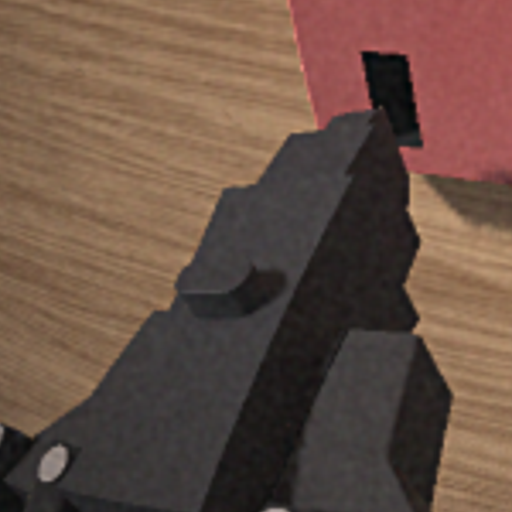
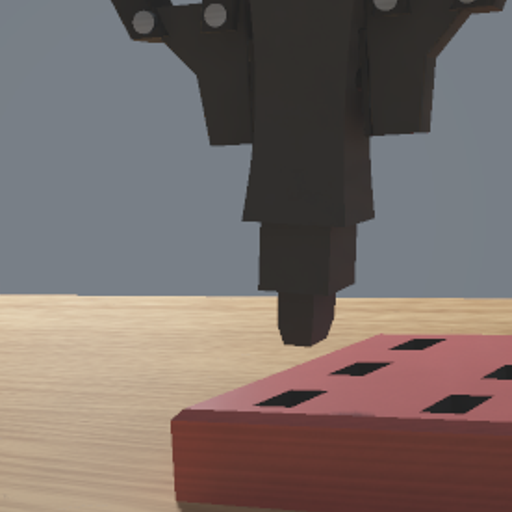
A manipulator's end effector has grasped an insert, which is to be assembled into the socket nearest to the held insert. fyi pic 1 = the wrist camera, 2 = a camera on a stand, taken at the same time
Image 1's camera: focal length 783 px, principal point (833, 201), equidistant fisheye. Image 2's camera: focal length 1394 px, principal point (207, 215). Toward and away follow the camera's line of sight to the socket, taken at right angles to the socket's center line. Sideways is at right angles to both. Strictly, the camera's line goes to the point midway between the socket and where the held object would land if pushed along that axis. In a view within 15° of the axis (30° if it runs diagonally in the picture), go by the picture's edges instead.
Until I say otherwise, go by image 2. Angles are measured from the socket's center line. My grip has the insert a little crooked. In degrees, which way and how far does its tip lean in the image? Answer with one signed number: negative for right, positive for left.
5°

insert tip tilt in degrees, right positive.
-5

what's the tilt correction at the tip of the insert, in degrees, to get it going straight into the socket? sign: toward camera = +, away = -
+2°

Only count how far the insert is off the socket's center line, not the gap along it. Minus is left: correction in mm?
-3.5 mm

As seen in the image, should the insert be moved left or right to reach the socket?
Left

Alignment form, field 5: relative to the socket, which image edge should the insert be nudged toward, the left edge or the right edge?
Left edge

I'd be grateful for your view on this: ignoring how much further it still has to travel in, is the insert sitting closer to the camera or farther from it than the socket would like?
closer

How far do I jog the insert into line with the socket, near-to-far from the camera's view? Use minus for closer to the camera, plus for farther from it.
+1.4 mm
